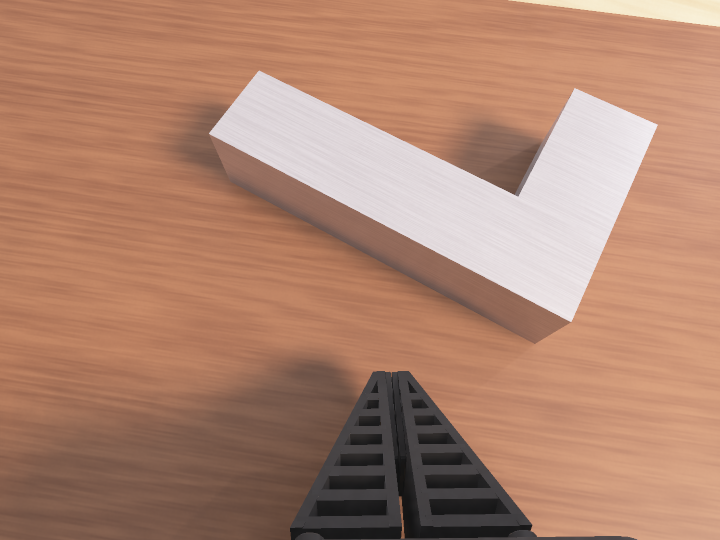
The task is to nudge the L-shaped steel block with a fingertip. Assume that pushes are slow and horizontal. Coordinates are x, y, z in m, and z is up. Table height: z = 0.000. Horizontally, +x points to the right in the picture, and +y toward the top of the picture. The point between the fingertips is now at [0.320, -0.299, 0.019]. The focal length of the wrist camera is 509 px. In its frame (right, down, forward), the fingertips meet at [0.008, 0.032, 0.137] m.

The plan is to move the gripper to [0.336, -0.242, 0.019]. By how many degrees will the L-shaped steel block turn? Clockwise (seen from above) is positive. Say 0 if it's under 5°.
0

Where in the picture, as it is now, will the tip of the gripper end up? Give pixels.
[438, 202]
